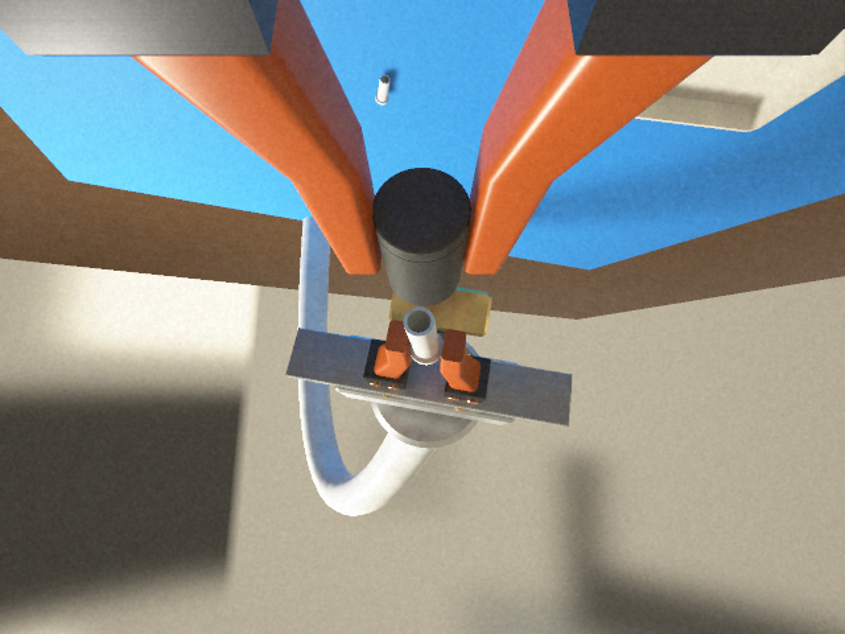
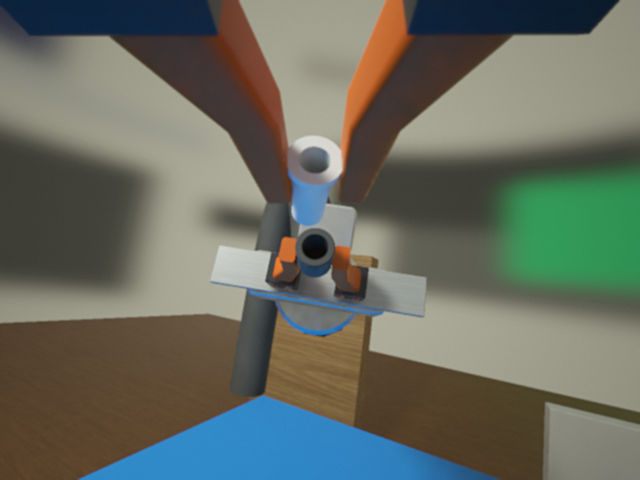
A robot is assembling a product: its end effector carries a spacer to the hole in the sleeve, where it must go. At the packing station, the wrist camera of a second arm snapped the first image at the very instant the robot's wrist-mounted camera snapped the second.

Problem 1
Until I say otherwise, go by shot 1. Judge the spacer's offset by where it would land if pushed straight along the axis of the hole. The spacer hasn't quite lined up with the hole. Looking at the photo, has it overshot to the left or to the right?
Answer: It has overshot to the left.

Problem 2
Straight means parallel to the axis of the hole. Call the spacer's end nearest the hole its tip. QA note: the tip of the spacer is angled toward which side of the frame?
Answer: Left

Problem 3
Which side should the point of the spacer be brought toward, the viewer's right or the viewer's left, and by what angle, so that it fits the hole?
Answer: The viewer's right, 4.0°

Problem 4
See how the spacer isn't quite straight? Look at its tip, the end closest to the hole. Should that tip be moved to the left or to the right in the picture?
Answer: Right

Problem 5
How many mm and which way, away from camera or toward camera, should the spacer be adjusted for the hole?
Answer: 1 mm away from the camera.

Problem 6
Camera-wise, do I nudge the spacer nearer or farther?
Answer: farther

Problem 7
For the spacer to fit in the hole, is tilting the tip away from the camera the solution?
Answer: No

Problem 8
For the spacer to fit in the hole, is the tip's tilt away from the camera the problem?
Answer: Yes

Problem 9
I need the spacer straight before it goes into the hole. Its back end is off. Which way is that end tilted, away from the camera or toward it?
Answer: Toward the camera.
